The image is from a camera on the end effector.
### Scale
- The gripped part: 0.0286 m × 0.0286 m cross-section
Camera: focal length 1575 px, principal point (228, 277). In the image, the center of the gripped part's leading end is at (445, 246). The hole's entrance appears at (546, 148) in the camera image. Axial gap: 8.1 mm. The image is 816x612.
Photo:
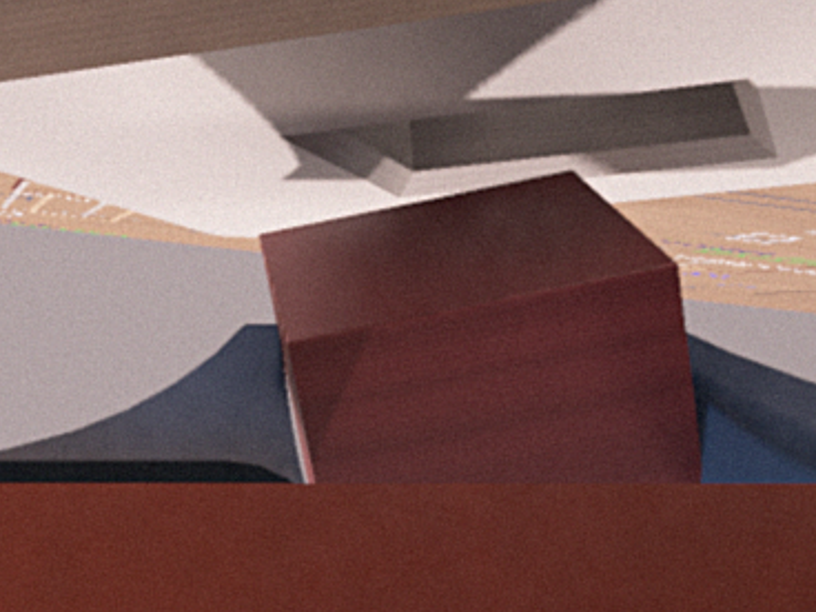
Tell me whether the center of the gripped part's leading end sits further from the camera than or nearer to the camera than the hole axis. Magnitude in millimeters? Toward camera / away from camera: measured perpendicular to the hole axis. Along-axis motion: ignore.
nearer, 4.1 mm

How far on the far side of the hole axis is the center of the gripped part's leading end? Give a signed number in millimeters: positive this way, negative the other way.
-4.1

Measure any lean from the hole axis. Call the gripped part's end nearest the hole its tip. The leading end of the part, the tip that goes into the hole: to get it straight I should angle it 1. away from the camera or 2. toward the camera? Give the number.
1

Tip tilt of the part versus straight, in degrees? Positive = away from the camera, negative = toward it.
-25°

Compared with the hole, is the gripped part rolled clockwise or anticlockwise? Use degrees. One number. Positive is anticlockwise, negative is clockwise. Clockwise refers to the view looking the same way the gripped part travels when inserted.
-22

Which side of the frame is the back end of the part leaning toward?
Right

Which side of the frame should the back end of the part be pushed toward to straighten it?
Left

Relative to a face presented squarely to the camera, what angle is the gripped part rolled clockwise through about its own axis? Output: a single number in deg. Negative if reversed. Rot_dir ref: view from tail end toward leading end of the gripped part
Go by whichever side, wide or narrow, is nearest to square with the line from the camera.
8
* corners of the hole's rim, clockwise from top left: (311, 138), (726, 87), (752, 156), (414, 192)
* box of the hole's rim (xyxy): [311, 87, 752, 192]
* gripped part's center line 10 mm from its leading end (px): (463, 360)
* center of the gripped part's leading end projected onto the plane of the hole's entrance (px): (439, 147)
